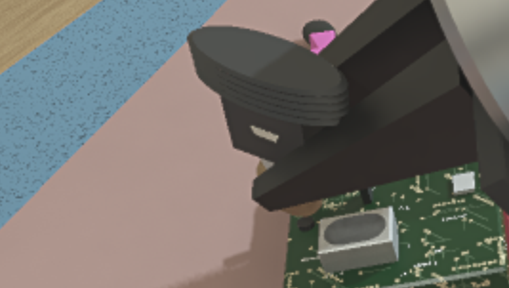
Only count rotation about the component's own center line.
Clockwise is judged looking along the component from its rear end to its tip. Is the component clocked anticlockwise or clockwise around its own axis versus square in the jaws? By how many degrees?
28° clockwise
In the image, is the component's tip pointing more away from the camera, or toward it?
away
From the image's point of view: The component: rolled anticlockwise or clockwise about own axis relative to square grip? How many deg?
28° clockwise
